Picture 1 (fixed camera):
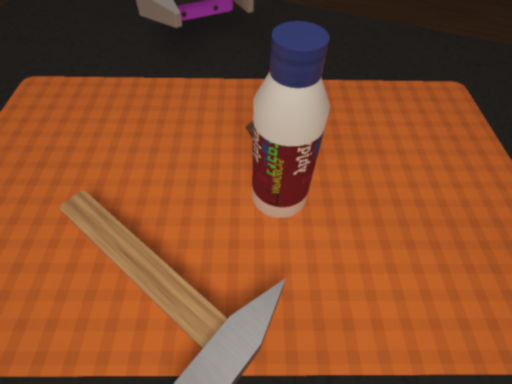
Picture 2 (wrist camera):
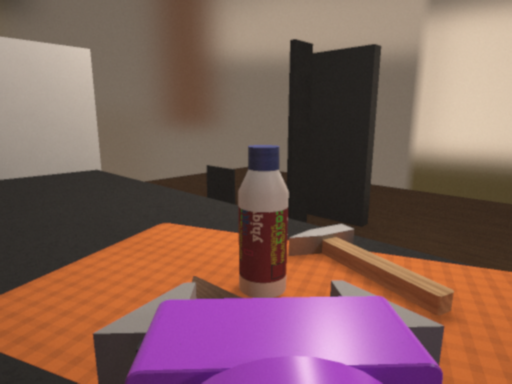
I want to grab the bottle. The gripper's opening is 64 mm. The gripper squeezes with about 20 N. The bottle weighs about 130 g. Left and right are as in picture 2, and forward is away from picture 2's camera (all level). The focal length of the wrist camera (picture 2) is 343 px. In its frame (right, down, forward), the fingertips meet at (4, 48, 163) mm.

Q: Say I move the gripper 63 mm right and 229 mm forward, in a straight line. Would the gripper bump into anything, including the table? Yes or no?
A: Yes
